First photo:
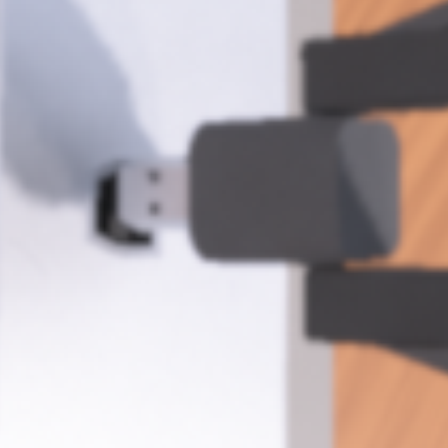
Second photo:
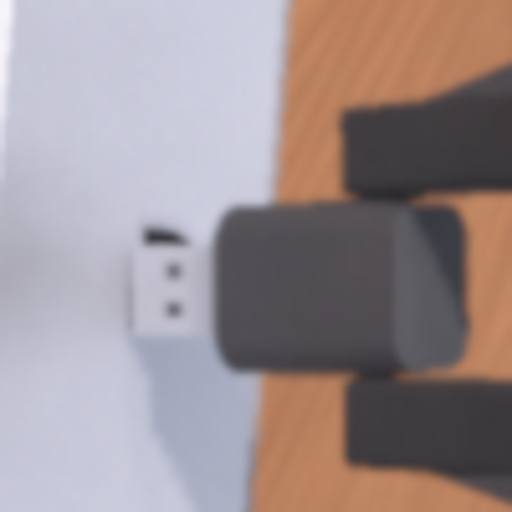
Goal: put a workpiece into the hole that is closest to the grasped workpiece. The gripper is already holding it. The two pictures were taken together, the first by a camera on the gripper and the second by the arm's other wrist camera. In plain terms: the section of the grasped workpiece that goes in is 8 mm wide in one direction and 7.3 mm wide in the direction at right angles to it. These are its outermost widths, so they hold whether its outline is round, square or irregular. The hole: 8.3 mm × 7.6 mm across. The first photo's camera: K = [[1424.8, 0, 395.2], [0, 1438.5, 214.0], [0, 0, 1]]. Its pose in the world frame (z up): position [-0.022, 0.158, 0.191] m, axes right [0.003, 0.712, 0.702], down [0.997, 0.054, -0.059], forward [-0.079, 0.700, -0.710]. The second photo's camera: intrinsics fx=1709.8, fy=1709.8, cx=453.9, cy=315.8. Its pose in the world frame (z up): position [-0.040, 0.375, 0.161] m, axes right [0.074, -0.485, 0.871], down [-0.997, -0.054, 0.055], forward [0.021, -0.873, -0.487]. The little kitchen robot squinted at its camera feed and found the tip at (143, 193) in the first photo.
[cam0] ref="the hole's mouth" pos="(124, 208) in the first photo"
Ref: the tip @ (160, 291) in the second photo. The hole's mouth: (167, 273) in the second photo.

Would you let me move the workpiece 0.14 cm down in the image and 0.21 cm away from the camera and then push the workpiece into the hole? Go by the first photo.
No. That move goes the wrong way. Swing the workpiece's back end 4° up in the image and 8° toward the camera, pivoting on its tip. Turn it 4° clockwise, as seen from its back end. Shift the workpiece 0.14 cm down in the image and 0.21 cm toward the camera. Then guide it straight in.
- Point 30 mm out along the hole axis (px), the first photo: (302, 189)
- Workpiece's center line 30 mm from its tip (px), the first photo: (353, 190)
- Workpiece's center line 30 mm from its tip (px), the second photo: (411, 287)
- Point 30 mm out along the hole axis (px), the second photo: (443, 288)
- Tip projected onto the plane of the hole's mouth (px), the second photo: (153, 290)
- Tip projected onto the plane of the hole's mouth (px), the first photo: (138, 193)
